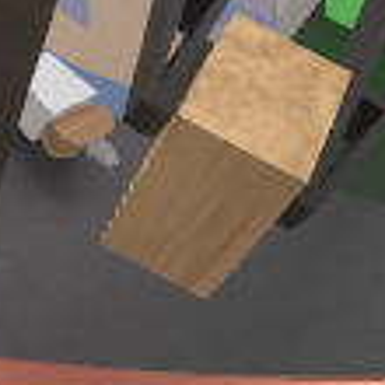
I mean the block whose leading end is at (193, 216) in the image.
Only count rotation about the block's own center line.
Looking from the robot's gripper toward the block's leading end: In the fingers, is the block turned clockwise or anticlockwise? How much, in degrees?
7 deg clockwise
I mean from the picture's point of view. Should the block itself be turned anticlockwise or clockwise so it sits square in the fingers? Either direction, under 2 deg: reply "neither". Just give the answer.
Clockwise
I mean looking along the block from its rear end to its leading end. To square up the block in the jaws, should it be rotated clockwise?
No
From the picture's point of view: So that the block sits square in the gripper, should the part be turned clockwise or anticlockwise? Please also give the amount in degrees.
7 deg clockwise
